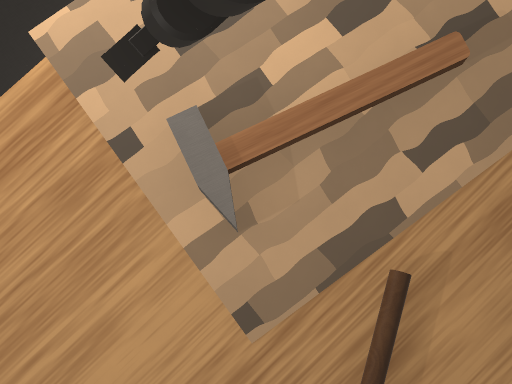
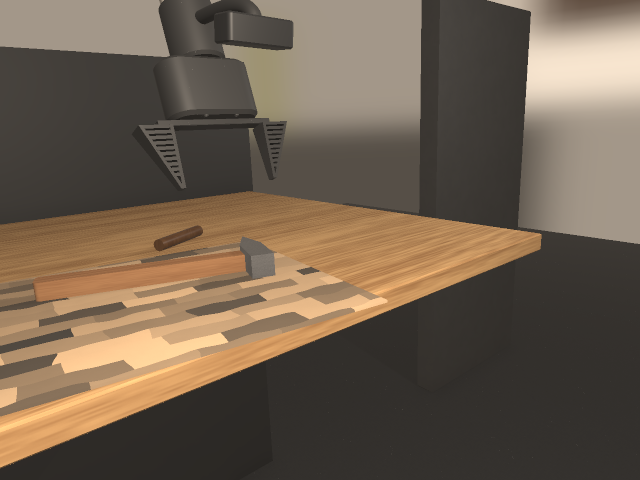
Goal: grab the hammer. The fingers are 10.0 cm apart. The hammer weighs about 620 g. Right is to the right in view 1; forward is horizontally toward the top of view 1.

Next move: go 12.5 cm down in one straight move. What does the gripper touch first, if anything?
The table
